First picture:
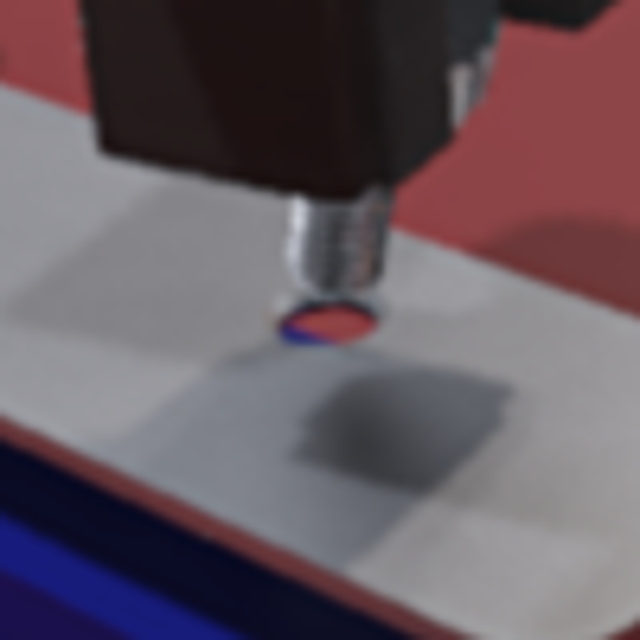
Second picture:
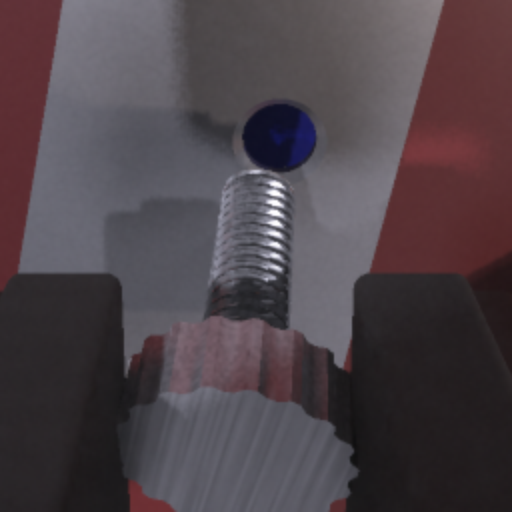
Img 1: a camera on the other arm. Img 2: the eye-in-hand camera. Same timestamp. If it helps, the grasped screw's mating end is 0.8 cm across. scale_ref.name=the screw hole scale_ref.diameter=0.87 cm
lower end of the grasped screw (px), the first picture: (334, 269)
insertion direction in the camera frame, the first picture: [0.11, 0.88, 0.47]
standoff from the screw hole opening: 6.1 mm
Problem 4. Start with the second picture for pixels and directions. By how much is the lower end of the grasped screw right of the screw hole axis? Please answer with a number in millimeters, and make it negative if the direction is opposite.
-2.8
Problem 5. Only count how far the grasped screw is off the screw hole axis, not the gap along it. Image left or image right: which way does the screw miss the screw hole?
Image left
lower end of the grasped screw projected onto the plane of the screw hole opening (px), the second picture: (257, 166)
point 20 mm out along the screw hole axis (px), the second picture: (291, 242)
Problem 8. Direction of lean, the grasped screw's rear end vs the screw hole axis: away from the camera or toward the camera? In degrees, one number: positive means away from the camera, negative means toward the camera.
17
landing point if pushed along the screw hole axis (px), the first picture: (340, 334)
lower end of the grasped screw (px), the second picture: (259, 193)
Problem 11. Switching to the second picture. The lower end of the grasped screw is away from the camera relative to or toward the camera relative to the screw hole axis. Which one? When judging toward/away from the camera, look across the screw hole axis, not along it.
away
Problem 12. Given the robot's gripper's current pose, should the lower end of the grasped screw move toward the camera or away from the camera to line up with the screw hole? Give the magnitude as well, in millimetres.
toward, 2.7 mm
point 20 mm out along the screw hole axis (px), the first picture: (305, 97)
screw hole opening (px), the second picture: (279, 142)
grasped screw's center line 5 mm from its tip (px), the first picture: (341, 224)
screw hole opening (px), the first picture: (326, 313)
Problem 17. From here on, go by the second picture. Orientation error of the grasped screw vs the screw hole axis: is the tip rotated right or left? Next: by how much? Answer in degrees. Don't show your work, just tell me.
right, 7°
